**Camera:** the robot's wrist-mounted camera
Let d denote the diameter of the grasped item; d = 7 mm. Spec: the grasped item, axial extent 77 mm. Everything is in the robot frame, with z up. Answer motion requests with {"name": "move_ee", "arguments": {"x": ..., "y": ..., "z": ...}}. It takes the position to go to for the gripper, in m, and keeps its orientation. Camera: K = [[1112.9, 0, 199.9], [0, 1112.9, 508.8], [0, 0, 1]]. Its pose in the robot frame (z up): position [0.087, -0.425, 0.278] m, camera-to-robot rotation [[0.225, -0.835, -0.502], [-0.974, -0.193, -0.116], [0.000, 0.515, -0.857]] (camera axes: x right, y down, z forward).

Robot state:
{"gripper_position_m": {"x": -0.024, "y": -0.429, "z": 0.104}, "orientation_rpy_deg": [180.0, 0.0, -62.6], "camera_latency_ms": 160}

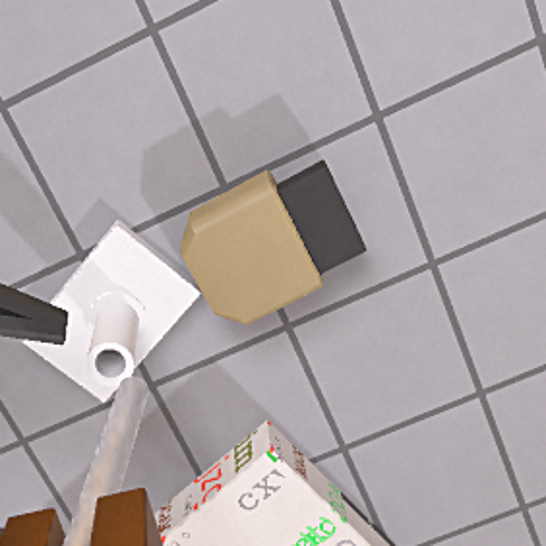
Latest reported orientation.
[180.0, 0.0, -62.6]
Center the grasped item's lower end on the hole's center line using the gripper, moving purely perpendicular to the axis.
{"name": "move_ee", "arguments": {"x": -0.024, "y": -0.423, "z": 0.104}}
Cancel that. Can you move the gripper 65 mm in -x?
{"name": "move_ee", "arguments": {"x": -0.089, "y": -0.429, "z": 0.104}}
